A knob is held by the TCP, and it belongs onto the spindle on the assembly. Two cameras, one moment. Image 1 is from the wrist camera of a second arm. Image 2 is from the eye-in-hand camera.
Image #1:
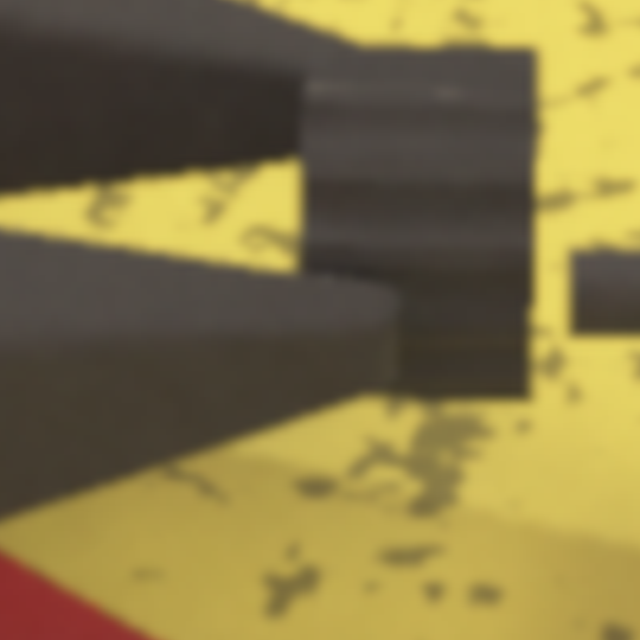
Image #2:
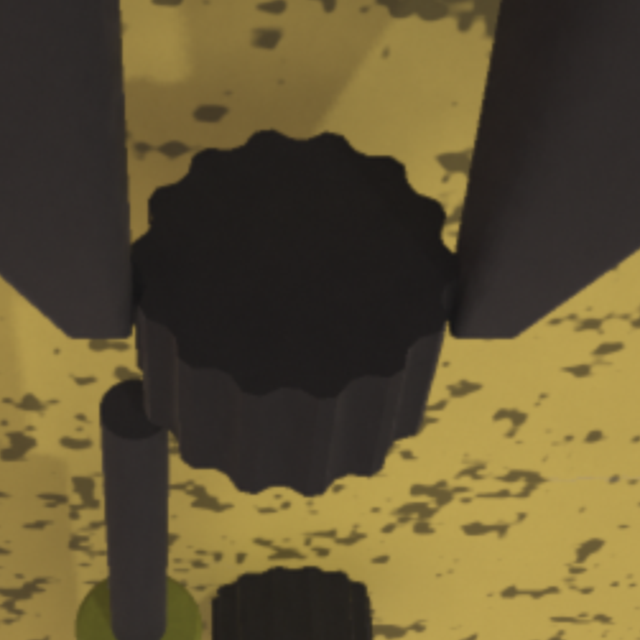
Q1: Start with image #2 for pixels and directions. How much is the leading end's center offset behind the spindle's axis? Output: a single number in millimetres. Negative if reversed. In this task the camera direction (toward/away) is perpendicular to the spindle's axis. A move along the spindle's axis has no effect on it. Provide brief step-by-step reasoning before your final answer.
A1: Image #2: leading end at [285, 366], spindle at [134, 409]
Image #1: leading end at [536, 224], spindle at [565, 291]
Let g be the gap along the axis, d the offset away from image #2's camera, and s the offset to the right in image #2
s ≈ 11.8 mm
In image #2 it looks 3.2 mm out along the axis: 0.52 g + 0.85 d - 0.07 s = 3.2
In image #1 it looks 2.0 mm out along the axis: 1.0 g - 0.01 d - 0.01 s = 2.0
Solving: g = 2.2 mm, d = 3.4 mm
Answer: +3.4
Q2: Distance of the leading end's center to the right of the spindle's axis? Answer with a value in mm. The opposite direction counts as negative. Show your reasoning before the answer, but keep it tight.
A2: Leading end at [285, 366], spindle at [134, 409]
Gap along the axis ≈ 2.1 mm
Pushed straight on, it lands at [283, 381]
Its miss has a component of 146.6 px to the right
Scale that way ≈ 12.43 px/mm
Offset = 146.6 / 12.43 = 11.8 mm
Answer: +11.8
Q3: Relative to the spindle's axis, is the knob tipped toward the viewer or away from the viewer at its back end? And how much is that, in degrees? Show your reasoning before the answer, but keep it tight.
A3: Leading end at [285, 366]
10 mm back along its center line: [291, 295]
If it were straight, that would be at [294, 293]
The difference has a component of 2.3 px toward the viewer
At about 11.05 px/mm, that's 2.3 / 11.05 = 0.2 mm
Its back end leans asin(0.2 / 10) = 1° that way, so its leading end points away from the viewer
Answer: toward, 1°
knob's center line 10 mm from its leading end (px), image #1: [384, 221]
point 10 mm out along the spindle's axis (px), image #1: [403, 289]
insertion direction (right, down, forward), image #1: [1.00, 0.02, 0.07]
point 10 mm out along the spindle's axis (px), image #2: [133, 338]
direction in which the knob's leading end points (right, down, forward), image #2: [0.00, 0.44, 0.90]
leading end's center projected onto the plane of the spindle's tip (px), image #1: [568, 225]
